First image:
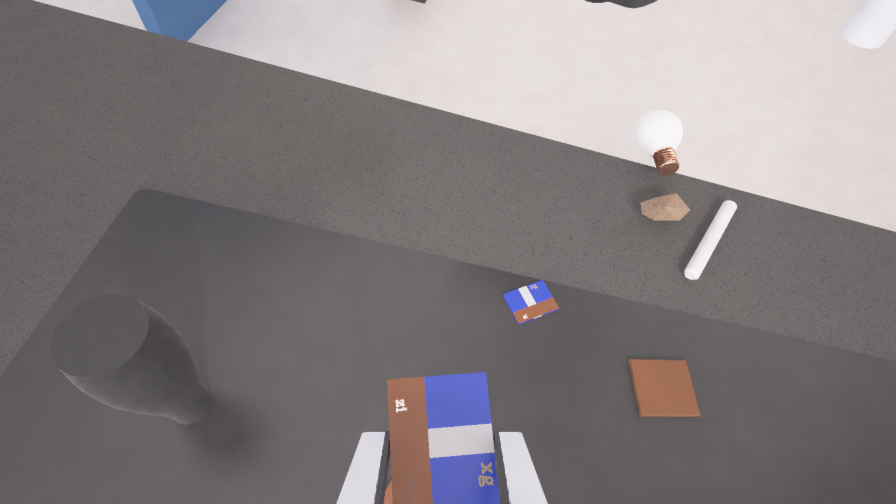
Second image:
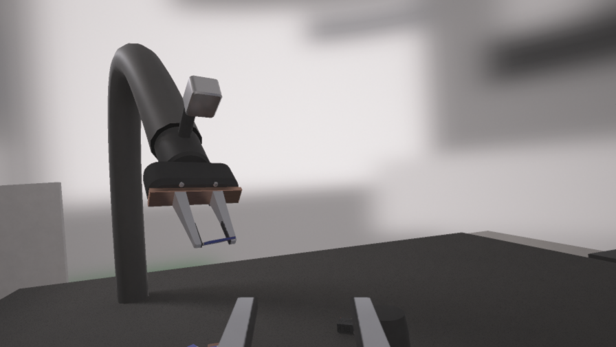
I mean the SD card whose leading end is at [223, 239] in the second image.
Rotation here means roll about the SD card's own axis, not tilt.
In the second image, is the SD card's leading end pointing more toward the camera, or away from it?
Toward
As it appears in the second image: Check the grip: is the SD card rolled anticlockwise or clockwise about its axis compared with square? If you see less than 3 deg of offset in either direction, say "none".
Anticlockwise
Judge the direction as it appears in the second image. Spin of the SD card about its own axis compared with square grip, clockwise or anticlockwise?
Anticlockwise
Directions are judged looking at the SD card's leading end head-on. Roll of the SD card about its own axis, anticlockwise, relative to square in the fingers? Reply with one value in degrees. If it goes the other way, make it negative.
4
